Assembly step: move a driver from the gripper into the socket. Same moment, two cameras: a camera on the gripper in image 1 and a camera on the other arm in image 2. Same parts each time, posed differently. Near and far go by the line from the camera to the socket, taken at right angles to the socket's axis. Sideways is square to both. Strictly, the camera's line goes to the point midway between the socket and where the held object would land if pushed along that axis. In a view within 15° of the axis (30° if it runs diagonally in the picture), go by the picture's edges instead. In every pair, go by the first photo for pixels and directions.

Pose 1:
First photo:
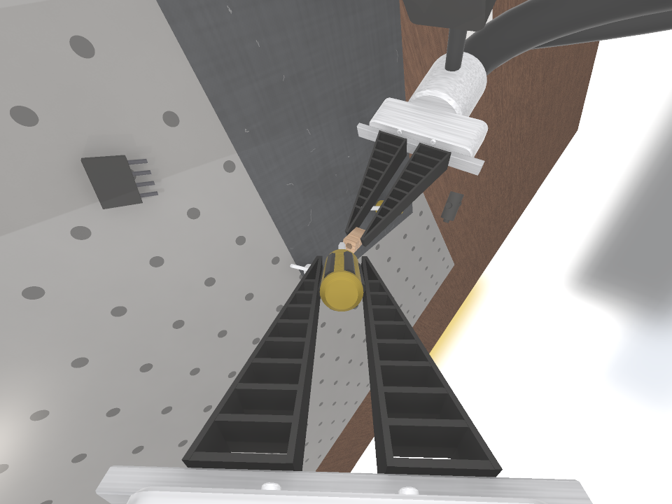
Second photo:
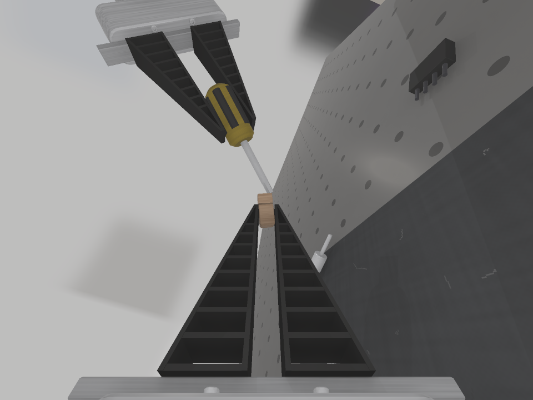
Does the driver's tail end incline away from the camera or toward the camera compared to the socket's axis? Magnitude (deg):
30° toward
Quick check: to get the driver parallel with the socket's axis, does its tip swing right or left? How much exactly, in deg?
11° right
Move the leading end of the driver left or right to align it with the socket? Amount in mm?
4.8 mm right
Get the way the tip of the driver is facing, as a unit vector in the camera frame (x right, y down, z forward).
[0.03, -0.29, 0.96]

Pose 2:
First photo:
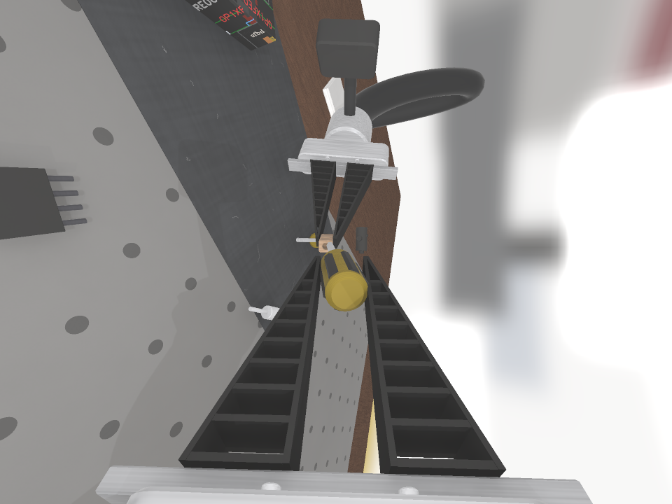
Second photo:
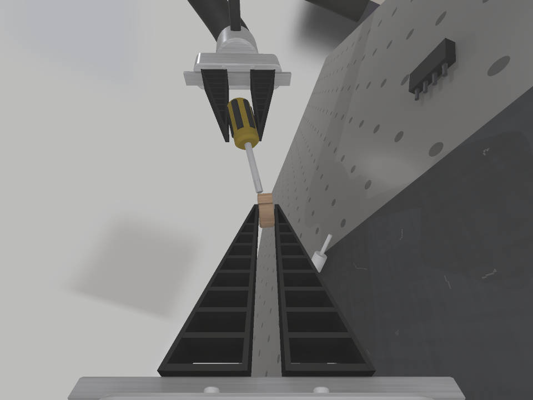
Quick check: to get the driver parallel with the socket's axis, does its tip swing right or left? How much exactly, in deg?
8° right
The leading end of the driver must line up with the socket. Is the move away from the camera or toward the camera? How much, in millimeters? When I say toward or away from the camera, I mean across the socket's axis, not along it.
2.6 mm away
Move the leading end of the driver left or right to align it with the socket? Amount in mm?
3.3 mm left
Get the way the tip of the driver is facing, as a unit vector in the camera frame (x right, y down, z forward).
[-0.12, -0.29, 0.95]
